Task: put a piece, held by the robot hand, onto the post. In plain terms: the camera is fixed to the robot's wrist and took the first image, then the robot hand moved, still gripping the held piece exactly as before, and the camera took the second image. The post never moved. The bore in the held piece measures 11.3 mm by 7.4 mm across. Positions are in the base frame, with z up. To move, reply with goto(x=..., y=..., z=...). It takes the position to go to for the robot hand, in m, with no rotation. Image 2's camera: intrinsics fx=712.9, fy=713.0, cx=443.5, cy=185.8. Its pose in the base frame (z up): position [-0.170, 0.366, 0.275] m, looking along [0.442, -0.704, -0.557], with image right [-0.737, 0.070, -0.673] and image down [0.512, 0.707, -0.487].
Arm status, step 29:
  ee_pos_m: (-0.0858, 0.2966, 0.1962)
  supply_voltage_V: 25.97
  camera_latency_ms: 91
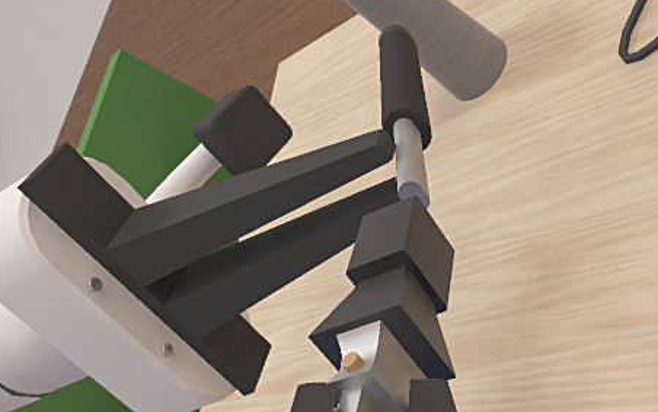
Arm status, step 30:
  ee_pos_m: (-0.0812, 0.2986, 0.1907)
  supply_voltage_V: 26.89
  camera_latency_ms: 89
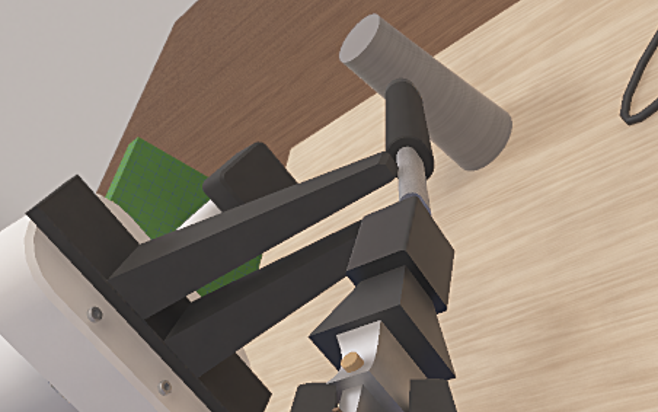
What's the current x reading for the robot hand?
-0.0812 m

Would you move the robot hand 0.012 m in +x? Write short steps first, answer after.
Now at (-0.0812, 0.2986, 0.1907)
Move by (0.0120, 0.0000, 0.0000)
x: -0.0812 + 0.0120 = -0.0692
y: 0.2986 + 0.0000 = 0.2986
z: 0.1907 + 0.0000 = 0.1907
Answer: goto(x=-0.0692, y=0.2986, z=0.1907)

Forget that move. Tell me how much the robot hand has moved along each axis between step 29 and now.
(0.0046, 0.0020, -0.0055)
